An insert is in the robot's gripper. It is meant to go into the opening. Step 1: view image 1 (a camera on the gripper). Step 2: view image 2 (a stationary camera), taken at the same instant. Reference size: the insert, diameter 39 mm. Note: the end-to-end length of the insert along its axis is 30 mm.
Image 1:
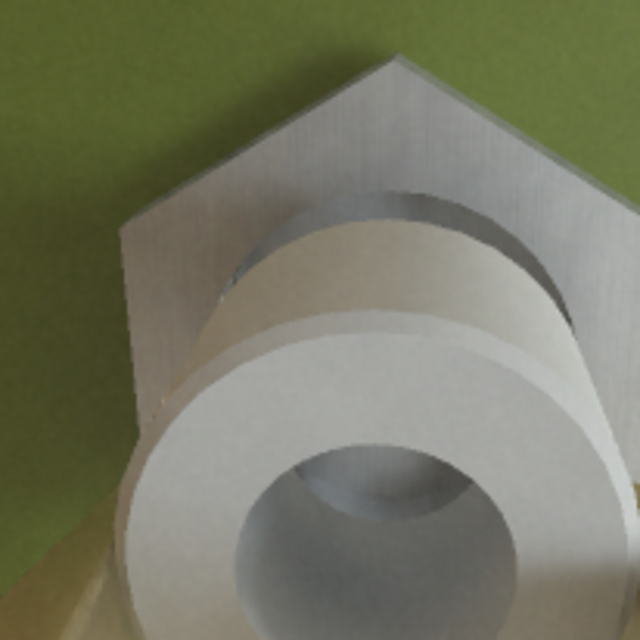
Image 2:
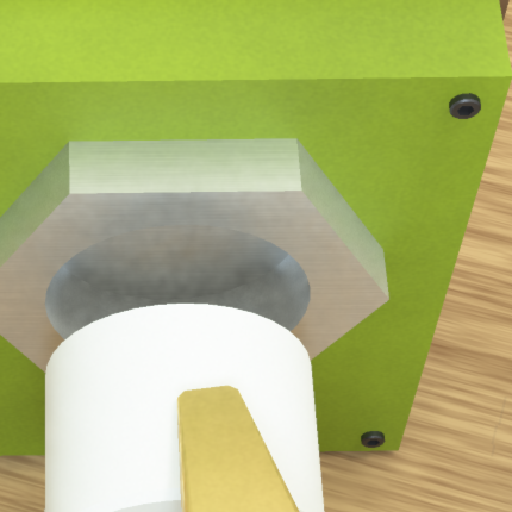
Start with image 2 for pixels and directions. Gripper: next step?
It's lined up and straight, so slide it straight in.
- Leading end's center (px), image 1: (387, 424)
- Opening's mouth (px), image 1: (391, 383)
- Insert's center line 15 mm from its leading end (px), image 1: (382, 490)
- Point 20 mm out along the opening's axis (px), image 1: (384, 457)
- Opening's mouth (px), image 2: (177, 302)
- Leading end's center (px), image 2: (177, 376)
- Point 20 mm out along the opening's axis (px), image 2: (182, 417)
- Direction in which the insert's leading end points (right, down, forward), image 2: [-0.01, -0.85, 0.53]
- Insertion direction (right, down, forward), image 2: [-0.01, -0.85, 0.52]
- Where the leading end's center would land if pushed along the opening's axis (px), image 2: (174, 302)
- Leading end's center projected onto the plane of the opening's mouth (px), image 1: (391, 378)
